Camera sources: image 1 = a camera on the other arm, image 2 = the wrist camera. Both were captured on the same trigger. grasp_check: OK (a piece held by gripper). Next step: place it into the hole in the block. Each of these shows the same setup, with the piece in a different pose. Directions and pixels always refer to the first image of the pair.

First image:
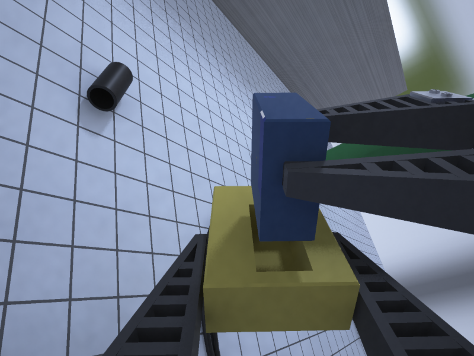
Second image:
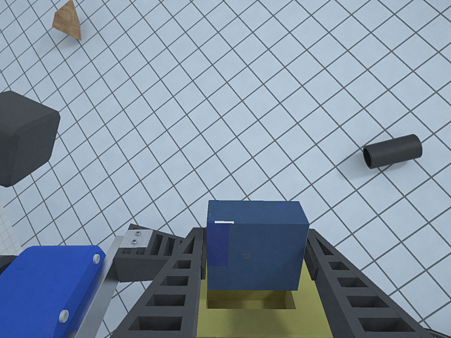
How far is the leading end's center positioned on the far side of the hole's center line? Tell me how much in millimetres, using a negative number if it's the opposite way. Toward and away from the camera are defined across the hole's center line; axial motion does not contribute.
0.0

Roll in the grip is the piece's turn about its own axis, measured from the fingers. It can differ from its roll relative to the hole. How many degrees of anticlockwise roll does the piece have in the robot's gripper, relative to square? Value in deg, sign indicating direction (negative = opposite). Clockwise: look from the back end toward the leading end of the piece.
0

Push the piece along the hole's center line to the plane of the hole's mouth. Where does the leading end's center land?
(275, 232)

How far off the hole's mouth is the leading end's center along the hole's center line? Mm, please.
10.7 mm

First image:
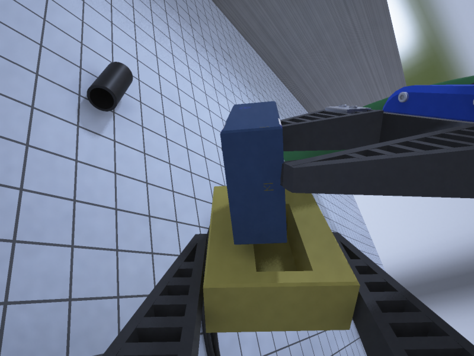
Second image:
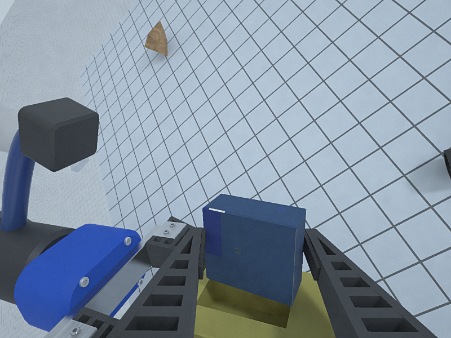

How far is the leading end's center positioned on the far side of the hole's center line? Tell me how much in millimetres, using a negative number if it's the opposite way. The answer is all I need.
2.3

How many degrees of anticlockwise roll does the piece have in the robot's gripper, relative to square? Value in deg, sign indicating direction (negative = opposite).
-28

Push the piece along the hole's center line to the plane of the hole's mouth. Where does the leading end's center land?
(260, 227)

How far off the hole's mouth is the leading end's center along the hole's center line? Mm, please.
6.8 mm

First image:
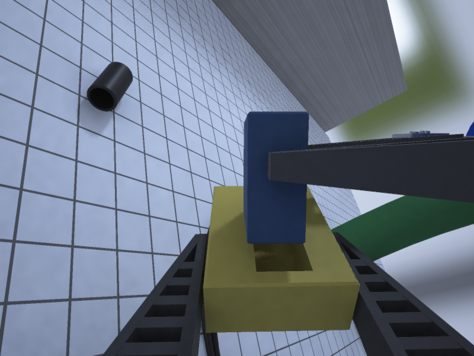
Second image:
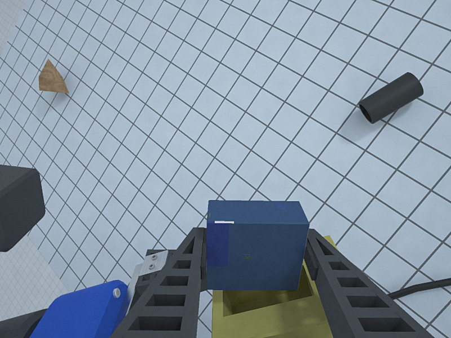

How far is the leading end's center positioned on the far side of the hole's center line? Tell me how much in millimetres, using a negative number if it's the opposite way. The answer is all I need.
-5.2

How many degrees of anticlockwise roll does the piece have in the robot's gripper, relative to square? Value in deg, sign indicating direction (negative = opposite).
0

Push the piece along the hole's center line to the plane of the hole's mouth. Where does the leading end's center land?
(267, 239)

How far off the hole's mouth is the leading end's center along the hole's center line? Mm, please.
6.4 mm

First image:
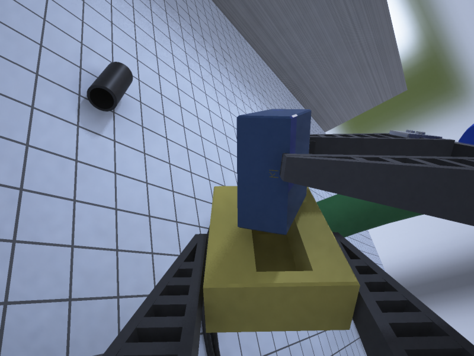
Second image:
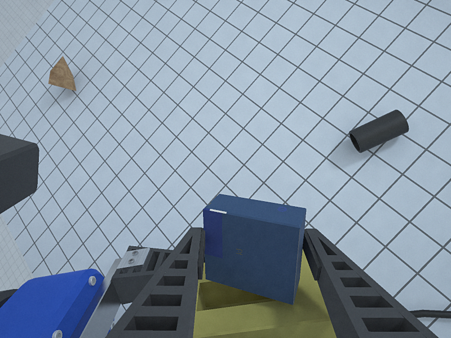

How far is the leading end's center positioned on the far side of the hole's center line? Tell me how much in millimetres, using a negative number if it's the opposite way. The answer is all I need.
6.3

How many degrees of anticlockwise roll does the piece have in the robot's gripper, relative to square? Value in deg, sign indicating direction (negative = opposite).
-23

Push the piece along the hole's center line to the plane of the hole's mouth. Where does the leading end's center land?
(275, 222)

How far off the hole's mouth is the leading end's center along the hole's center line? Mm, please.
5.8 mm

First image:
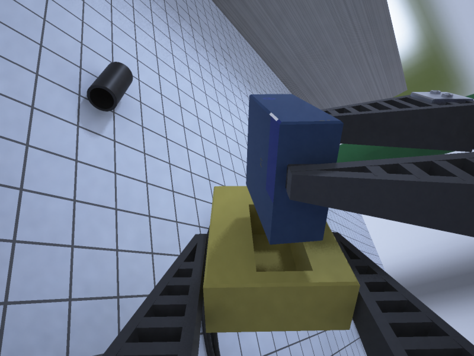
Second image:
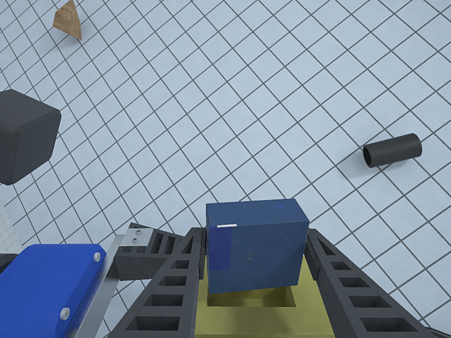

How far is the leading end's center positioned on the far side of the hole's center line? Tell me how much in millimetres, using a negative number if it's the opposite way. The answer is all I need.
-0.2

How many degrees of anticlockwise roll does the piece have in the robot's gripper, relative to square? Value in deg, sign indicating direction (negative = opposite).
7

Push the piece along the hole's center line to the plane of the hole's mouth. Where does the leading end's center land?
(276, 232)

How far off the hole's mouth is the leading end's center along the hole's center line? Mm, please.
10.2 mm
